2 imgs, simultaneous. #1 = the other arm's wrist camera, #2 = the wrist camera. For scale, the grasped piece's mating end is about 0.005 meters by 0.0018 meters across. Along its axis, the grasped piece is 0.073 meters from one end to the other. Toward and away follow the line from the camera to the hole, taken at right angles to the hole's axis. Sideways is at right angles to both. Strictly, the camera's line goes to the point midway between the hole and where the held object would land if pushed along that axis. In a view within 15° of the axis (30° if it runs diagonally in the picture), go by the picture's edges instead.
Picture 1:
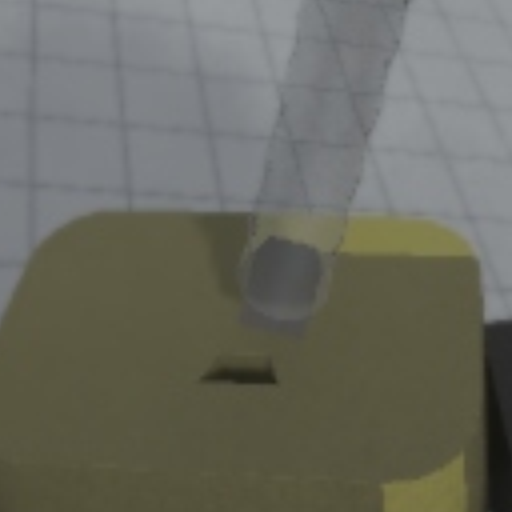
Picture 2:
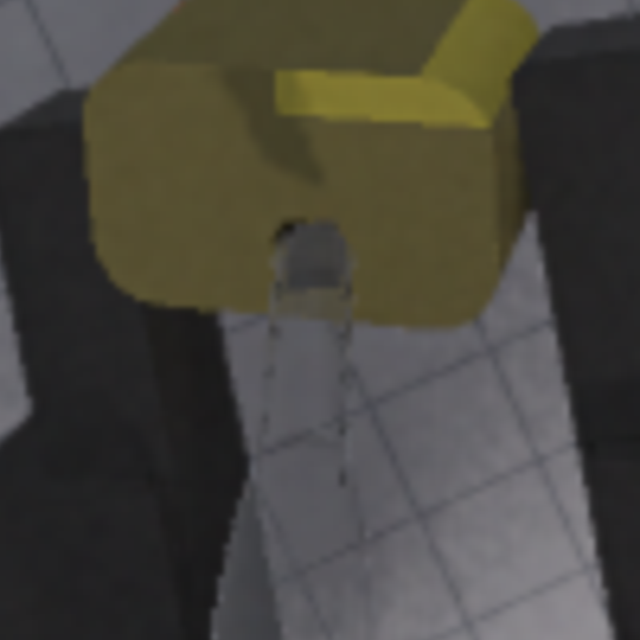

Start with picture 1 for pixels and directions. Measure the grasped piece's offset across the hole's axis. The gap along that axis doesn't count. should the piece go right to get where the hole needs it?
no
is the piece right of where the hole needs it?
yes
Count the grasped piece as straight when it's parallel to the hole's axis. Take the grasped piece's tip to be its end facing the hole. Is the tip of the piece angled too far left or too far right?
Too far left
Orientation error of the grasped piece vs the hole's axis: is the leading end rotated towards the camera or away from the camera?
Away
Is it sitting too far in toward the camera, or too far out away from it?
Too far out away from it
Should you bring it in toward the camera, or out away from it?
In toward the camera
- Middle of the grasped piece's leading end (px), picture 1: [272, 321]
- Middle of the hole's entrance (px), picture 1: [240, 368]
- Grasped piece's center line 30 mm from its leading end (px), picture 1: [353, 11]
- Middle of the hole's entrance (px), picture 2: [301, 234]
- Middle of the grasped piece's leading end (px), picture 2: [315, 230]
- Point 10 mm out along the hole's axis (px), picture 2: [263, 289]
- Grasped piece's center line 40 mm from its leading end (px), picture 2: [298, 544]
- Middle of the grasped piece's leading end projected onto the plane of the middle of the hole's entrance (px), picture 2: [324, 216]
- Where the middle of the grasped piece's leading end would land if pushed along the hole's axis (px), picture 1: [275, 348]
